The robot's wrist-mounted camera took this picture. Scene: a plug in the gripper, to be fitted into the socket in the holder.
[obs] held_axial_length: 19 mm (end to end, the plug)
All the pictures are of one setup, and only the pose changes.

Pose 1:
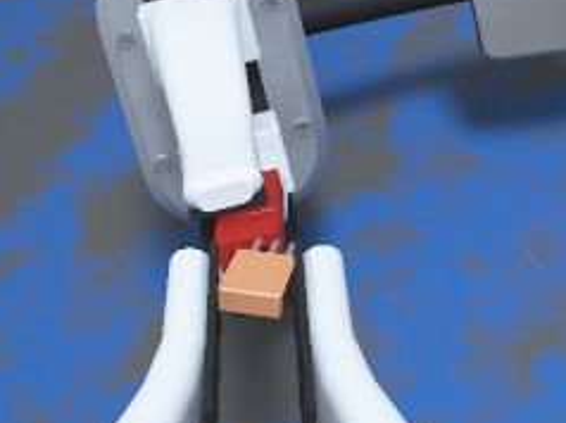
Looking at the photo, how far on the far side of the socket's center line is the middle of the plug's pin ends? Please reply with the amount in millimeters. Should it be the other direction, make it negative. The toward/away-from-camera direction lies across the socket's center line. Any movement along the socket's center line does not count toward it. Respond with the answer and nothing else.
-5
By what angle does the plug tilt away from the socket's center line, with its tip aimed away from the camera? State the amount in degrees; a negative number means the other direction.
4
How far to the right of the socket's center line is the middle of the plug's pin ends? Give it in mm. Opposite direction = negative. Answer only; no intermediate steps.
4
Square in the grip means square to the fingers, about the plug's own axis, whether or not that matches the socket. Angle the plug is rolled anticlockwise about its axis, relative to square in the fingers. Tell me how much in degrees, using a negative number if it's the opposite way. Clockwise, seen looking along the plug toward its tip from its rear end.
-4
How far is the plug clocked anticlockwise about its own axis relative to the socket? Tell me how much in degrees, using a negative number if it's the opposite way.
-16

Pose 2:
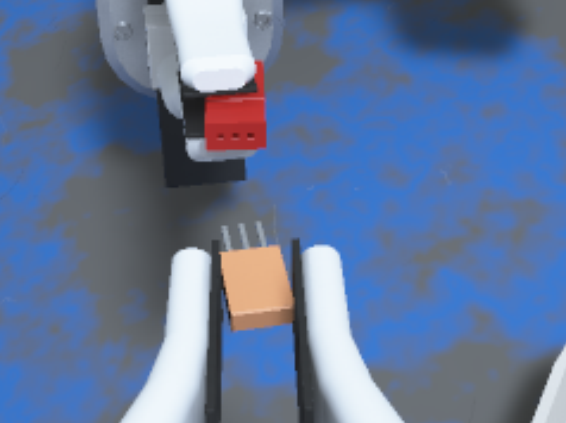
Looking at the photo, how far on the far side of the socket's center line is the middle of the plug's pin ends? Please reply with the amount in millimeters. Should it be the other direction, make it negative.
1
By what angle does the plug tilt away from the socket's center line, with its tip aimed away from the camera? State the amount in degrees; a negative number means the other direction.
-5
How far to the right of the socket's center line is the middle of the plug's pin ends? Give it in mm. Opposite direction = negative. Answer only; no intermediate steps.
1
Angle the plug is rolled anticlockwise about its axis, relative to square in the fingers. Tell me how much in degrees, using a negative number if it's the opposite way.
0
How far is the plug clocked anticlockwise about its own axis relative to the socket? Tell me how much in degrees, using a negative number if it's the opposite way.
-1

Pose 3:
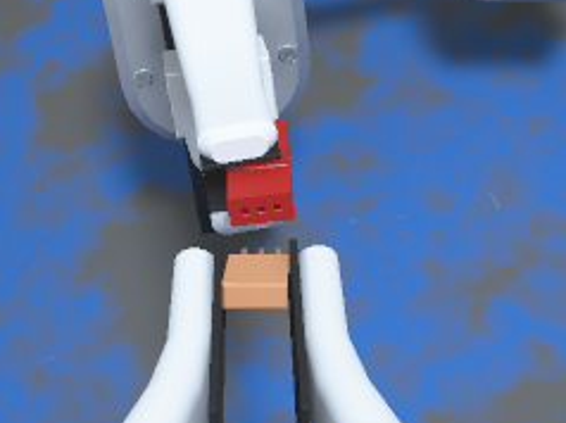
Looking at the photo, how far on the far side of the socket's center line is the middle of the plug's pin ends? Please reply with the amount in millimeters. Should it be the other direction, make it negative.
1
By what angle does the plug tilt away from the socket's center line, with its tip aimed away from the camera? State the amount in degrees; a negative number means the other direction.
19
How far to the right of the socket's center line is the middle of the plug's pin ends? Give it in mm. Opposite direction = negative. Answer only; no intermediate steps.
0
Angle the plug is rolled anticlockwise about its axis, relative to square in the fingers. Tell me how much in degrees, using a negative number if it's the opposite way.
-1
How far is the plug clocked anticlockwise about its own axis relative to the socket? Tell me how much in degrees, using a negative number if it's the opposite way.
-6

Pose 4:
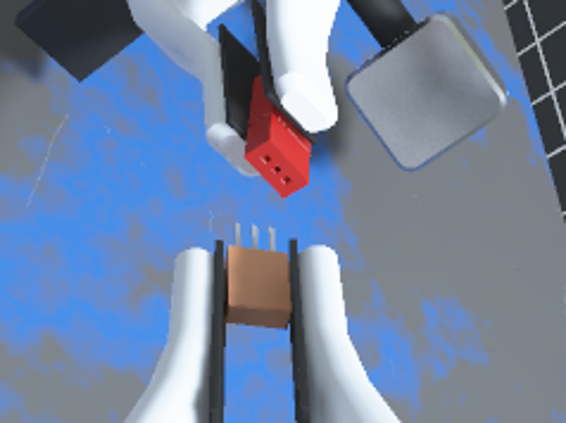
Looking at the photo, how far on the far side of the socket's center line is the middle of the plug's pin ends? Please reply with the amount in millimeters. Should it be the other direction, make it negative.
2
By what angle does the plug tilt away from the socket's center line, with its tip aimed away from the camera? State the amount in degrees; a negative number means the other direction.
1
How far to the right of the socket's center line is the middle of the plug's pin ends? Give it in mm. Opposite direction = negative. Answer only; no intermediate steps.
-3
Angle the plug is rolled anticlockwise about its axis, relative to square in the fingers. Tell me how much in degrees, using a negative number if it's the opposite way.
-12
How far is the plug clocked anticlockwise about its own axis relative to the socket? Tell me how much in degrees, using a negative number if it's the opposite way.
41

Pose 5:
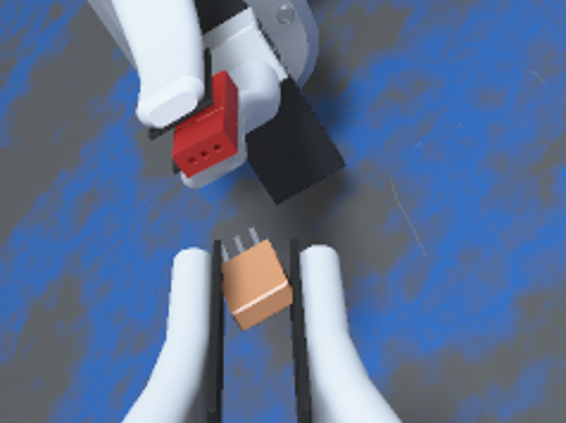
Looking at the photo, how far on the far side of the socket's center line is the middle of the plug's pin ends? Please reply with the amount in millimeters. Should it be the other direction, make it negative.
-1
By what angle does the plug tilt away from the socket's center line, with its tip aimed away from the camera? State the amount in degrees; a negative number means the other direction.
7
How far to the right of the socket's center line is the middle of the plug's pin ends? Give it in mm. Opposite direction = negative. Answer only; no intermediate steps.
6
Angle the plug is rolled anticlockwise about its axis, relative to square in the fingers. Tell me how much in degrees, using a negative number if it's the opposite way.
26
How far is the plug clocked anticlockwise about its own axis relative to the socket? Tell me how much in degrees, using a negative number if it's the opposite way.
-4

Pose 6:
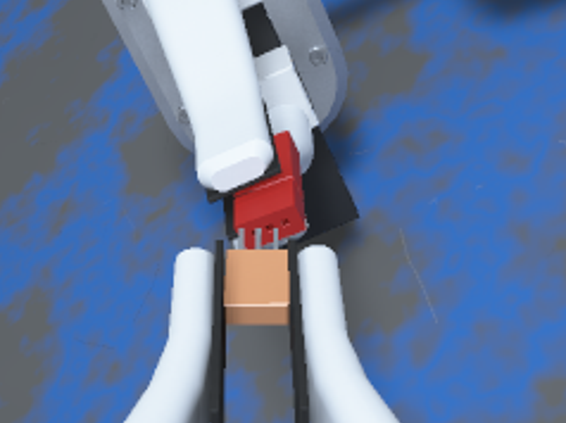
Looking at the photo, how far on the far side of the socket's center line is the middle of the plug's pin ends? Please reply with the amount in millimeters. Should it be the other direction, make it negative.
-5
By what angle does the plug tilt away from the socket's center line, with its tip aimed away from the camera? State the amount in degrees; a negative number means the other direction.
0
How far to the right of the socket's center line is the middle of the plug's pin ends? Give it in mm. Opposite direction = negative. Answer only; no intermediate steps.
-2
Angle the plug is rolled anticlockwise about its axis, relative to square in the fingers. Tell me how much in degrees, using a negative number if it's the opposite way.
0
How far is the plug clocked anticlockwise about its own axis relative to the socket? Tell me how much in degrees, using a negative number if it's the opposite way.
-22

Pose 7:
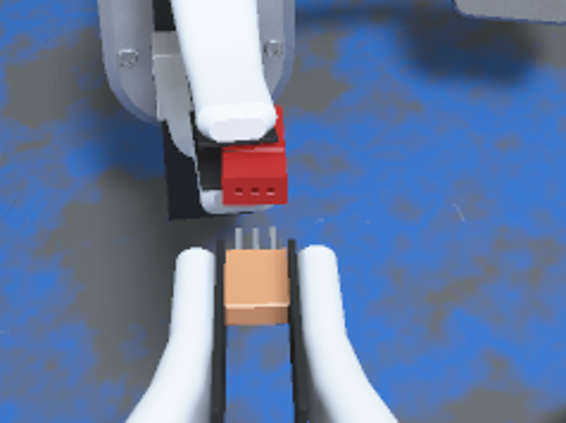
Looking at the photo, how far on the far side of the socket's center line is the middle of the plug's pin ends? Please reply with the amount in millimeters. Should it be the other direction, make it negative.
0
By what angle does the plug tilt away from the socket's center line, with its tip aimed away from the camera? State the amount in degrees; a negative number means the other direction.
0
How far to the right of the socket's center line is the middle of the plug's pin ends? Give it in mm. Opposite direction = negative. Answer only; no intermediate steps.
0
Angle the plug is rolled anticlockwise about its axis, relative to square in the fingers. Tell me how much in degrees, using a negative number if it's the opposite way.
0
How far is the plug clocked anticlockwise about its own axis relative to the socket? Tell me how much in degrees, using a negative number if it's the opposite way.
0
